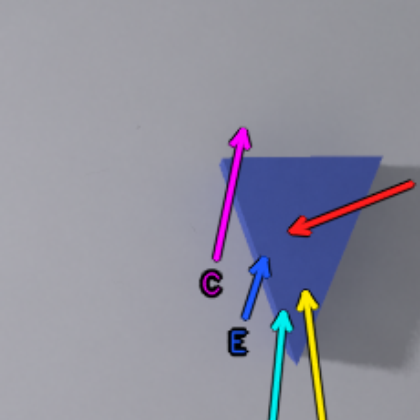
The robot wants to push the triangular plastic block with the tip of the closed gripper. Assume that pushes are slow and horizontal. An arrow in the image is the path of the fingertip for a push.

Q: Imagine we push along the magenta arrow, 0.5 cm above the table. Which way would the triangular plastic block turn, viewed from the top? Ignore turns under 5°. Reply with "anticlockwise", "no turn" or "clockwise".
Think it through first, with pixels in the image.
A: The push goes from (216, 258) to (243, 131).
In the image, it goes mostly up.
The center of mass is at (295, 229). Projected to the push's height, it's at (291, 230).
The push's line passes left of the center of mass.
Pushing up, left of the center of mass, turns it clockwise.
Answer: clockwise
